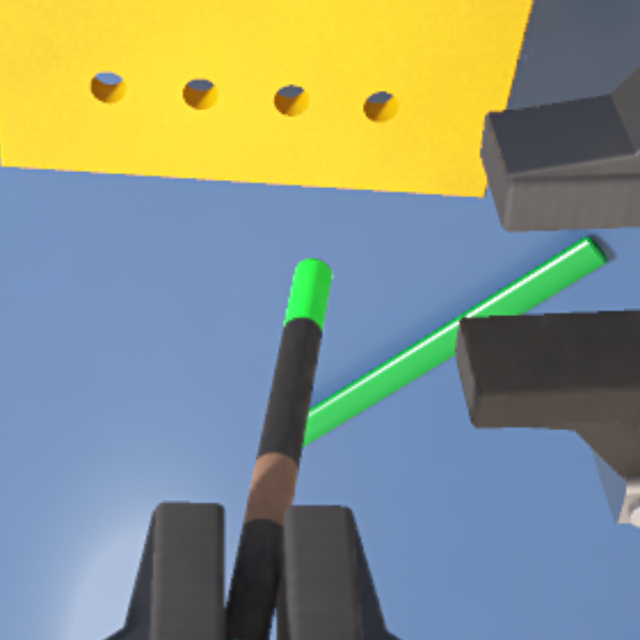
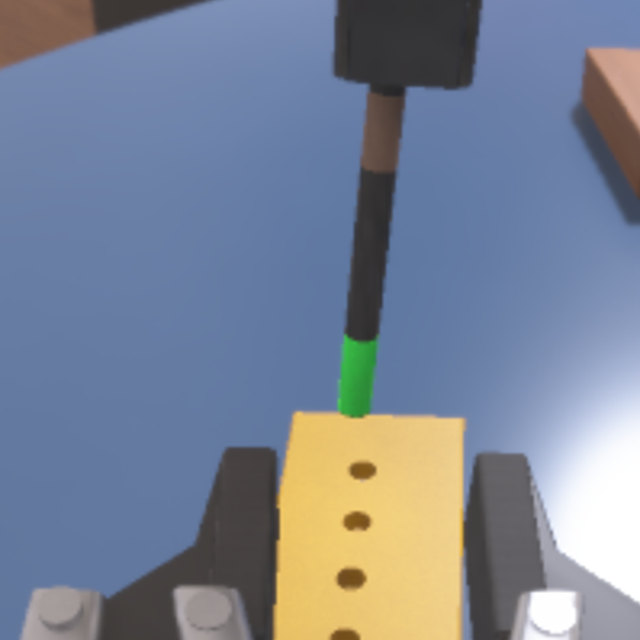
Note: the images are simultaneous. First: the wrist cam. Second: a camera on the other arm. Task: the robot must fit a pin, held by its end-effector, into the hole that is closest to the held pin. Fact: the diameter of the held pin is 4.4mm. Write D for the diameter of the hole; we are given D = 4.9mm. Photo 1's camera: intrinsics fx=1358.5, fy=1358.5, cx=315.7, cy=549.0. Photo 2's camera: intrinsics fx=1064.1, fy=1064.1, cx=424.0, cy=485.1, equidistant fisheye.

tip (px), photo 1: (313, 274)
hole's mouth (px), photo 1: (291, 100)
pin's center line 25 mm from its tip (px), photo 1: (287, 409)
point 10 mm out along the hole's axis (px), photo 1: (293, 145)
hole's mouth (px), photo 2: (351, 578)
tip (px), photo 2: (354, 409)
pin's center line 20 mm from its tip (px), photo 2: (367, 274)
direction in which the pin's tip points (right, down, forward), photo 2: [-0.12, 0.80, 0.59]
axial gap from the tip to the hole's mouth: 37 mm
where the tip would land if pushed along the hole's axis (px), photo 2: (360, 585)
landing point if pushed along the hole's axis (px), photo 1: (302, 91)

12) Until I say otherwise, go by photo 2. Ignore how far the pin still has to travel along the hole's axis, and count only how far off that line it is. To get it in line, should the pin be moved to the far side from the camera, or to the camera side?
To the far side from the camera, 2 mm.

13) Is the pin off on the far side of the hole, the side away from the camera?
No

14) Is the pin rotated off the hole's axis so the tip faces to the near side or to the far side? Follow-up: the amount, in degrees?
8° to the near side

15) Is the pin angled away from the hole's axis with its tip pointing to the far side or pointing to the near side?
near side

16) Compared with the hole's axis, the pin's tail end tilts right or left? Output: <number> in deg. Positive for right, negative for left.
6

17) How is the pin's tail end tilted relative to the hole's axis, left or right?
right
